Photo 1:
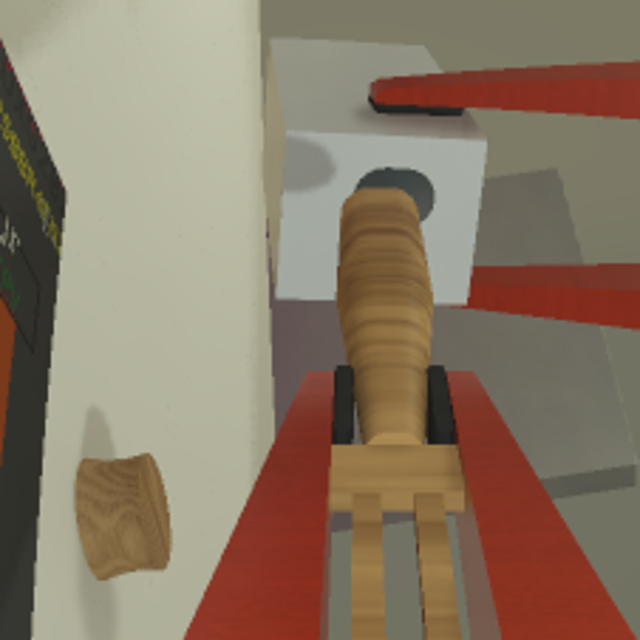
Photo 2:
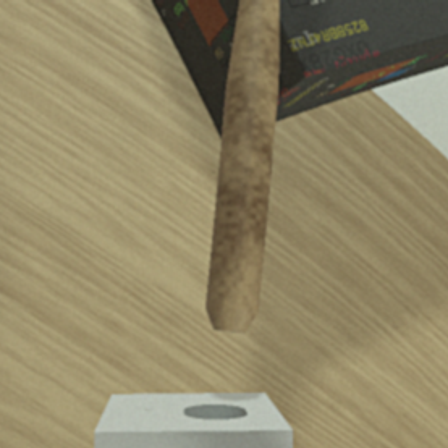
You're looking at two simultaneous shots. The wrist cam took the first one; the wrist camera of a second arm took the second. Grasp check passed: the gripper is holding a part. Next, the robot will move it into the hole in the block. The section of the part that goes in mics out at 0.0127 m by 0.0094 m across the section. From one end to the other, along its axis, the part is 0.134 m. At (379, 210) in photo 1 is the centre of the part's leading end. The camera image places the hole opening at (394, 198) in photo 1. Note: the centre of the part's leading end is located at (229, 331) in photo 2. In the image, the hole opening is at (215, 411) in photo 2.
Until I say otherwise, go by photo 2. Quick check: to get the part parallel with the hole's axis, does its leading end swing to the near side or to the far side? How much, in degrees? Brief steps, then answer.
If it were straight, the part would be seen about 85° from end-on
It's seen about 92° from end-on
Its back end leans 92 - 85 = 7° to the far side, so its leading end points to the near side
=> far side, 7°

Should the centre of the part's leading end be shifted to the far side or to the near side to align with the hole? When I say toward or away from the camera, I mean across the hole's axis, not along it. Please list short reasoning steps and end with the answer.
Photo 2: leading end at (229, 331), hole at (215, 411)
Photo 1: leading end at (379, 210), hole at (394, 198)
Let g be the gap along the axis, d the offset away from photo 2's camera, and s the offset to the right in photo 2
s ≈ 2.6 mm
In photo 2 it looks 14.8 mm out along the axis: 0.98 g + 0.19 d = 14.8
In photo 1 it looks -3.0 mm across the axis (right is positive): -0.88 d + 0.48 s = -3.0
Solving: g = 14.2 mm, d = 4.8 mm
=> near side

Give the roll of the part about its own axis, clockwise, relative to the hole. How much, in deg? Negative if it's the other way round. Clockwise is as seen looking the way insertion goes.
-4

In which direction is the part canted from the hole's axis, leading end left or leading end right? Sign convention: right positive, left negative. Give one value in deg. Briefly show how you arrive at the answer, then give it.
Leading end at (229, 331)
50 mm back along its center line: (252, 79)
If it were straight, that would be at (226, 68)
The difference has a component of 26.9 px right
At about 5.33 px/mm, that's 26.9 / 5.33 = 5.0 mm
Its back end leans asin(5.0 / 50) = 6° that way, so its leading end points left
=> -6

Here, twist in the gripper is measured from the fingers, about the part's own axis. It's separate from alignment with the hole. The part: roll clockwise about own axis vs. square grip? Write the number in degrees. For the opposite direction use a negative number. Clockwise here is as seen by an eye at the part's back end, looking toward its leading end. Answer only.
0
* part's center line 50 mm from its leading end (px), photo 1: (385, 302)
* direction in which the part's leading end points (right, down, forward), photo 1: [0.00, -0.37, 0.93]
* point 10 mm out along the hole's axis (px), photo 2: (215, 357)
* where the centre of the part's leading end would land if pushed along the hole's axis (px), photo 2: (229, 406)
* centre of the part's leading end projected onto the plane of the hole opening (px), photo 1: (369, 182)

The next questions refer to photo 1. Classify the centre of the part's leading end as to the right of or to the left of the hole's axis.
left
